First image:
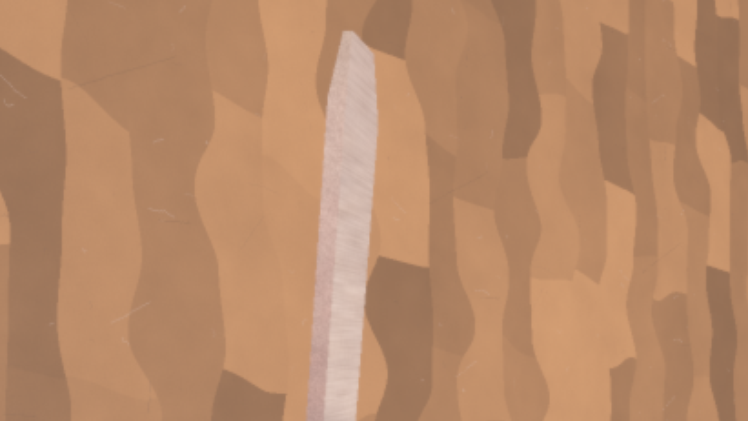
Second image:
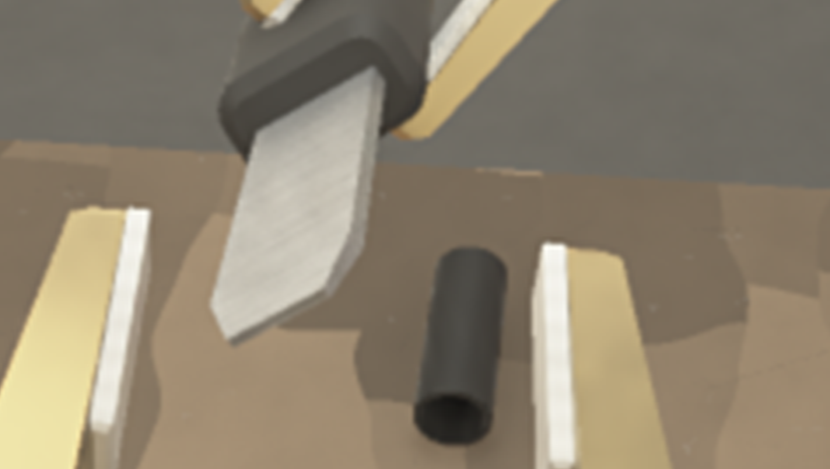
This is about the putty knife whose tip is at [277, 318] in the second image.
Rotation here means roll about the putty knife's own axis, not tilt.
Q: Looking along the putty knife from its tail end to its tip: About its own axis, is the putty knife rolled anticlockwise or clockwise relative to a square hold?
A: anticlockwise
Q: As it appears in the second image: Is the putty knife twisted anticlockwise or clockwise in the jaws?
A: clockwise
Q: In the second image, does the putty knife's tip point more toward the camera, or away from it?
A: toward
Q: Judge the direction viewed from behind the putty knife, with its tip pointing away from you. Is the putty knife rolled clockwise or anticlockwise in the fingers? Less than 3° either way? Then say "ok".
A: anticlockwise
